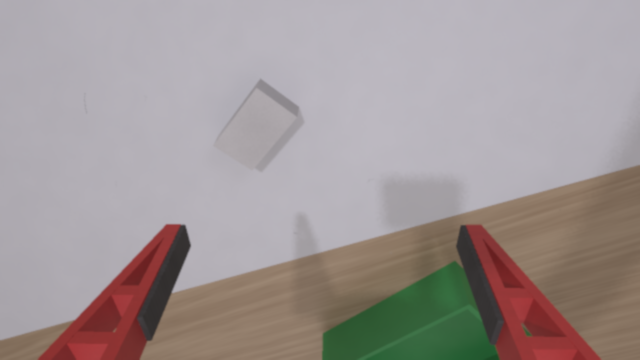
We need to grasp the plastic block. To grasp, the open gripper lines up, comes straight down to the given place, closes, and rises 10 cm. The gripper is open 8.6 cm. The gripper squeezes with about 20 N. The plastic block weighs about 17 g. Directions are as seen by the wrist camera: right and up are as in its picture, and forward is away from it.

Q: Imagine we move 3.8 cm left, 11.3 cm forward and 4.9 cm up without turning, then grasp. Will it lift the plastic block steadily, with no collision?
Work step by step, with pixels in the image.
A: Open fingertips: (184, 128) and (328, 127)
Their height above the table: 0.9 cm
Way in: clear.
The fingers overlap it by 0.5 cm from their tips.
Width at the pads: 4.3 cm
Once gripped, the pads press on it about 15° from head-on.
Weight: about 17 g
Center of mass: (256, 126), 0.0 cm horizontally from the middle of where it's gripped
The pads can hold that.
Answer: Yes

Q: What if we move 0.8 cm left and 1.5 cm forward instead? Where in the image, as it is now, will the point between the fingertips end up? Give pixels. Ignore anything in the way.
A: (299, 229)

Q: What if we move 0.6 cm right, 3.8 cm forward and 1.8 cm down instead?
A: (336, 267)
